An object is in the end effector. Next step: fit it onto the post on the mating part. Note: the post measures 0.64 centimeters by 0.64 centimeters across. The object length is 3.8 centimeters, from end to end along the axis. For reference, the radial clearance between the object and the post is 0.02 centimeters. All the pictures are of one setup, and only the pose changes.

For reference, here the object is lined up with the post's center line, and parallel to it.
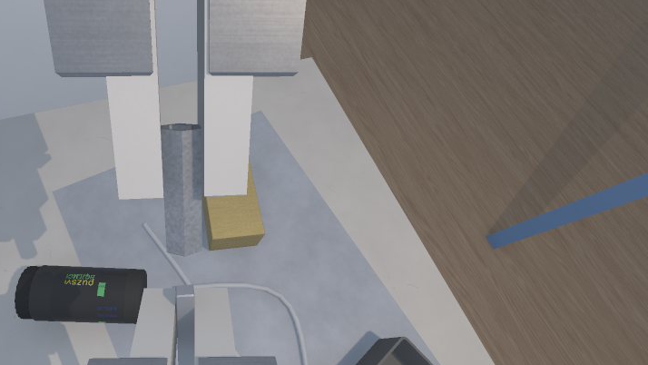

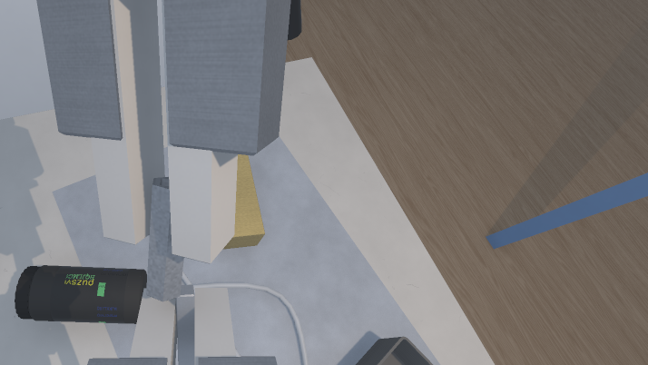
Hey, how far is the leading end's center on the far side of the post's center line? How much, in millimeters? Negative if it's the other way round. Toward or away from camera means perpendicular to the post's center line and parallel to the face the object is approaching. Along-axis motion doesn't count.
-1.0
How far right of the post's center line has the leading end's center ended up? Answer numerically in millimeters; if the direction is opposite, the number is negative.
-7.2
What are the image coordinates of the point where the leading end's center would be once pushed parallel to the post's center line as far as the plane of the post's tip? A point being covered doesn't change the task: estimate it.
[163, 292]

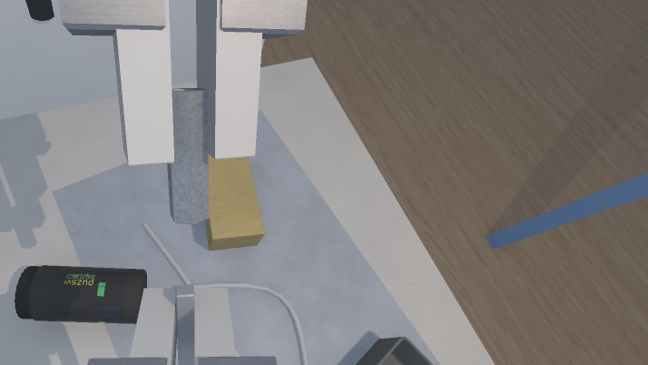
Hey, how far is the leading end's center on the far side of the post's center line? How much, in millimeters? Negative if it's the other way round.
+2.1
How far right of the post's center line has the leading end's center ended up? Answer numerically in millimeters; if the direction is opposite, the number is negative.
+2.0
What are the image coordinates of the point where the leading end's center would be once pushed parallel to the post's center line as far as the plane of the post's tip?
[190, 286]
